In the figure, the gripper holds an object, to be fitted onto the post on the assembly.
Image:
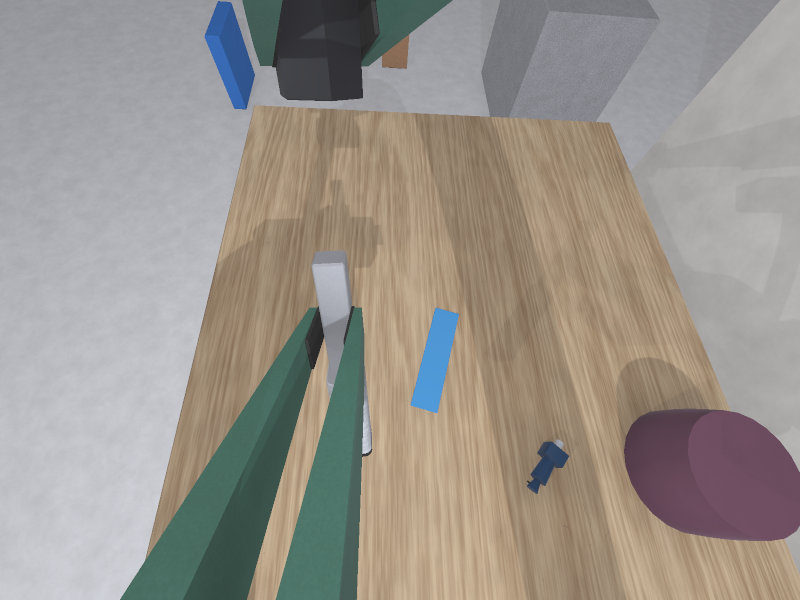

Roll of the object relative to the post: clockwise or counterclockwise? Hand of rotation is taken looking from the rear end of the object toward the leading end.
Counterclockwise
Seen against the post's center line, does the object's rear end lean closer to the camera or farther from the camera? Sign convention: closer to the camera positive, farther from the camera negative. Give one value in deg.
2
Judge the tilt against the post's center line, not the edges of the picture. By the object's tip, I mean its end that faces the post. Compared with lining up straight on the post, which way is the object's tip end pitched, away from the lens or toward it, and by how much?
Away from the lens, 2°
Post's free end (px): (329, 256)
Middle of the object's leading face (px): (321, 97)
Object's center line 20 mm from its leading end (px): (311, 11)
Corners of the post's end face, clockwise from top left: (316, 251), (343, 250), (342, 262), (313, 264)
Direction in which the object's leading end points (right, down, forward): [-0.02, 0.81, 0.58]
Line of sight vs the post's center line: 64°
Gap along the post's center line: 0.0541 m
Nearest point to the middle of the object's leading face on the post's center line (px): (305, 97)
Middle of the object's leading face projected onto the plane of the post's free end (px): (341, 256)
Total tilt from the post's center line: 2°
